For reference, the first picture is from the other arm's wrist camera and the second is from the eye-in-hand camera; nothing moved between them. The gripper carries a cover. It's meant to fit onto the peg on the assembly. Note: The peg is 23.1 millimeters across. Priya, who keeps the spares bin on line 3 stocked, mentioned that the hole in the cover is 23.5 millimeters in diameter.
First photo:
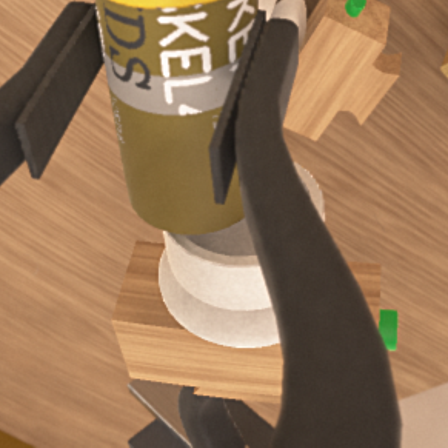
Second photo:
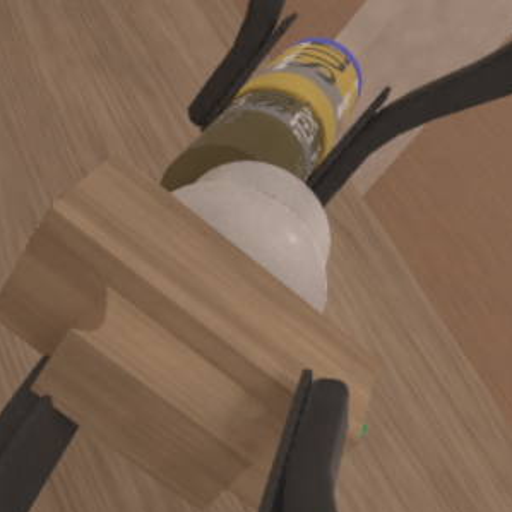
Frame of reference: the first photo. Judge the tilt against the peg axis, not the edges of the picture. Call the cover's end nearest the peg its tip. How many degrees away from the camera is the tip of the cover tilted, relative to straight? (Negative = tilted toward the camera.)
-1.6°
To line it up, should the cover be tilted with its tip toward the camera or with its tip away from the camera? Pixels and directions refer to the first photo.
Tilt it 1.6° with its tip away from the camera.
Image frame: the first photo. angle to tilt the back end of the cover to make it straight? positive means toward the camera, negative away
+1.6°
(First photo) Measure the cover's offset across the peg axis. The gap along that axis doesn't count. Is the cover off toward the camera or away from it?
toward
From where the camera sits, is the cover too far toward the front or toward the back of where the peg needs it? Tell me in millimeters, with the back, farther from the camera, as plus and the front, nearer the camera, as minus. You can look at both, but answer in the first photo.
-3 mm
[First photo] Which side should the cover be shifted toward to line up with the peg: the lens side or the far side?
the far side
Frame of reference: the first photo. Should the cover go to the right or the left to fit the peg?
It should go to the left.
